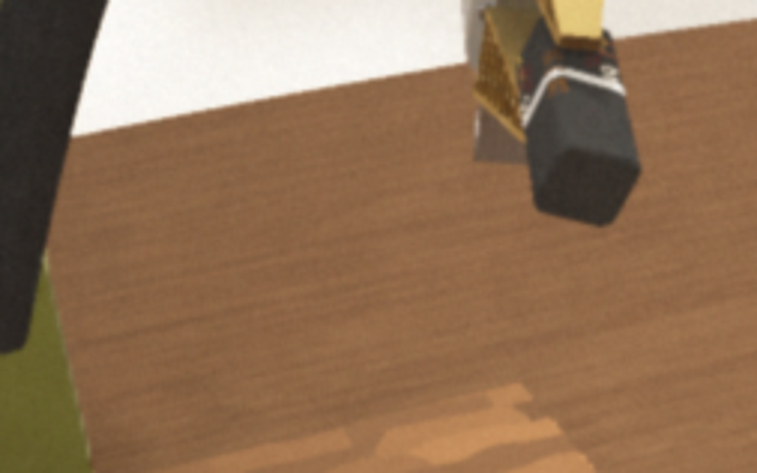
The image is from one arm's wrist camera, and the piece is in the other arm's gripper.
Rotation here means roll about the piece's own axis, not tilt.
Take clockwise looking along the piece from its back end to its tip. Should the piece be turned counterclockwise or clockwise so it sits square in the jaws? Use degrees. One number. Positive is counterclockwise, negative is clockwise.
-14
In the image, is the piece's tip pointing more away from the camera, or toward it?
toward
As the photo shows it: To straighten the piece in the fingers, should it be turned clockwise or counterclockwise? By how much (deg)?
counterclockwise, 14 degrees
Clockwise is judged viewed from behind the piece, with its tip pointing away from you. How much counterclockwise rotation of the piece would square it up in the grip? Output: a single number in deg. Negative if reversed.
-14
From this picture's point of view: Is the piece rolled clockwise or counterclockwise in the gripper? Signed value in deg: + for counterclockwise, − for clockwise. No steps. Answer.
-14
